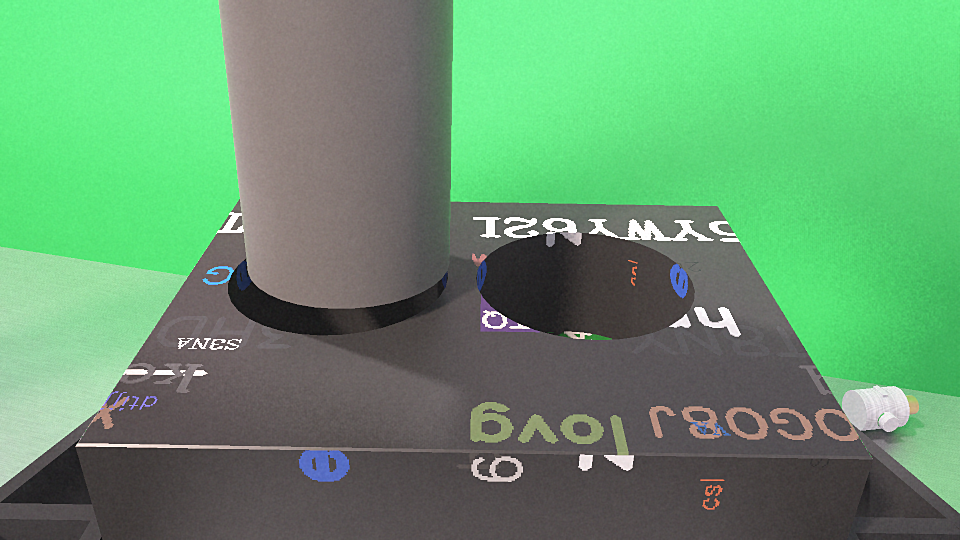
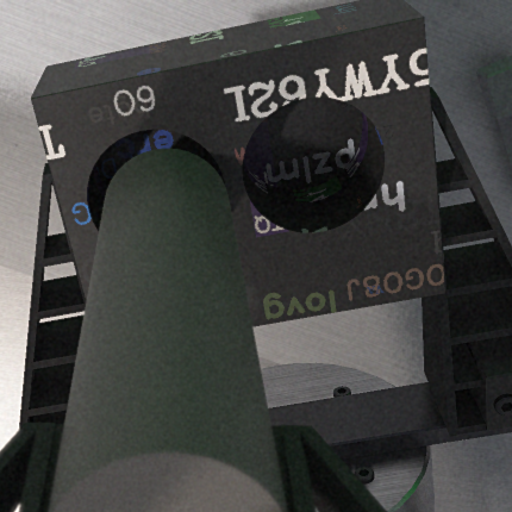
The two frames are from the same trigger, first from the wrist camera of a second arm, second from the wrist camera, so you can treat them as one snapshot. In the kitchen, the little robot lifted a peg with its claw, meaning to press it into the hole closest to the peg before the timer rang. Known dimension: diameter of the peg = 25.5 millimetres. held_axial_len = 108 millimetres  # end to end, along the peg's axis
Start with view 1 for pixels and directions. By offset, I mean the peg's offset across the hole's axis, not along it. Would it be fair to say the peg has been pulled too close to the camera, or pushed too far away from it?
pulled
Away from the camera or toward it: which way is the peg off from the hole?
toward
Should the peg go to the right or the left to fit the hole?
It should go to the left.
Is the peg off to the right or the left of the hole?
It's off to the right.
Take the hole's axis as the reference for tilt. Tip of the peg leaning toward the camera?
Yes
